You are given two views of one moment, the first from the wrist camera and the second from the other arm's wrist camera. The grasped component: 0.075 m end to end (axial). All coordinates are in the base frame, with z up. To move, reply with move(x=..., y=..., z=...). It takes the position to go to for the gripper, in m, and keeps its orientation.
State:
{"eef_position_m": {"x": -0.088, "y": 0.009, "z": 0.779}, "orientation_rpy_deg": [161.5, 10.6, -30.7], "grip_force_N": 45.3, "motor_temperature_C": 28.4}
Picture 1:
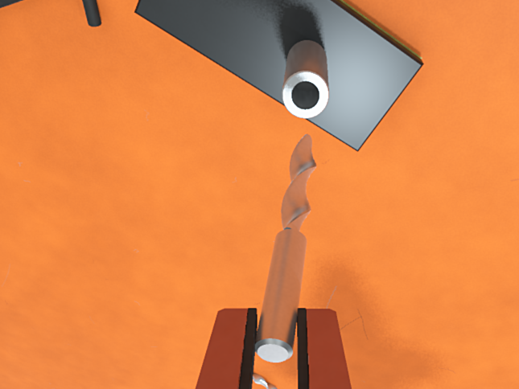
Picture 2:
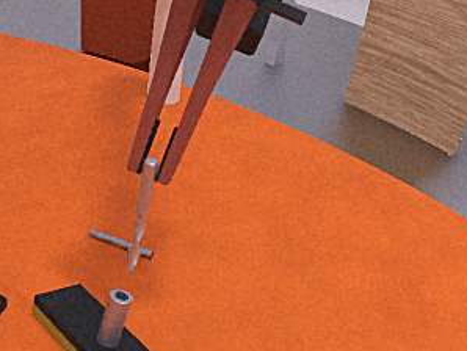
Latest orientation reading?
[161.5, 10.6, -30.7]

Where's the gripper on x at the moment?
-0.088 m

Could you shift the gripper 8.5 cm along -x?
move(x=-0.173, y=0.009, z=0.779)
